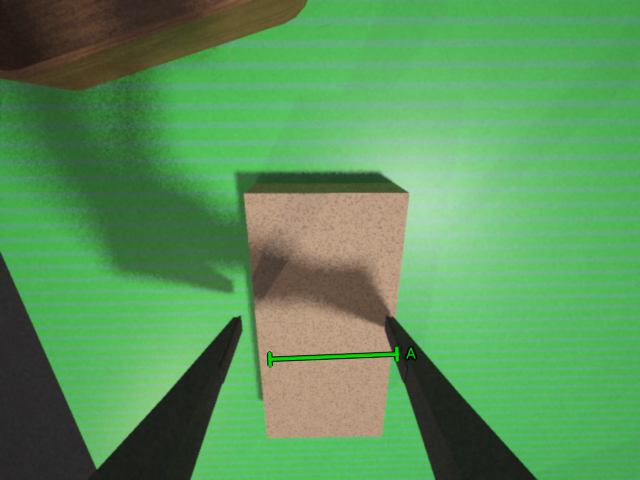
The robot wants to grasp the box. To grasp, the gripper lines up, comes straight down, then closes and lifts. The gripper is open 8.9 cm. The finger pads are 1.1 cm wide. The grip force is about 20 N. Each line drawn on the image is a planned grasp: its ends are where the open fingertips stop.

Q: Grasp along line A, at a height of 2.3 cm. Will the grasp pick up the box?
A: No.
